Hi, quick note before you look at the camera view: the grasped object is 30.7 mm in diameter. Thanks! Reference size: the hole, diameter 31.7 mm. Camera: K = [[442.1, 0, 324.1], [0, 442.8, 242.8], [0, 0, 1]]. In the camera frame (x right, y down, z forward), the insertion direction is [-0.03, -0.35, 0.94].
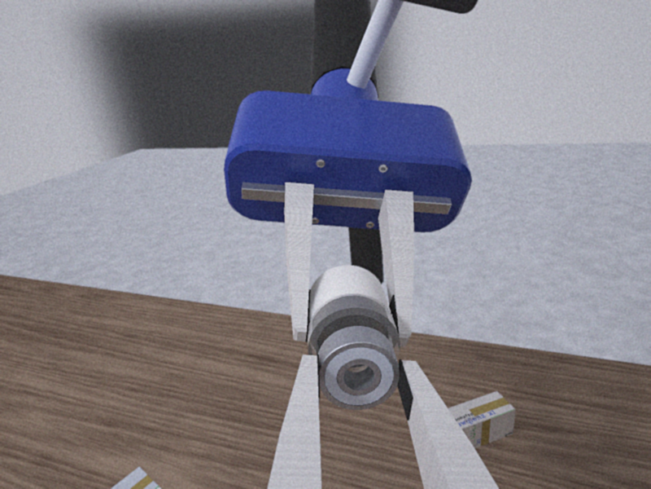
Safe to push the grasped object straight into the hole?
Yes. It's lined up and straight, so push it straight in.
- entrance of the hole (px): (354, 348)
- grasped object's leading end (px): (356, 359)
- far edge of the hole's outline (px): (359, 379)
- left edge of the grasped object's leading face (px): (317, 365)
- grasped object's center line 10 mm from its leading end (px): (358, 375)
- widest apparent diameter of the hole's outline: 77 px
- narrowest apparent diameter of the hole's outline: 65 px
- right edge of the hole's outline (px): (392, 342)
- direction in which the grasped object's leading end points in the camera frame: [-0.04, -0.35, 0.94]
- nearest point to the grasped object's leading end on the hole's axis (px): (356, 360)
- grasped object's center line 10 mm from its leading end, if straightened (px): (358, 375)
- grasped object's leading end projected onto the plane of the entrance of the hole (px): (354, 348)
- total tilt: 0 degrees
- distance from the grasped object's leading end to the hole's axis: 0 mm
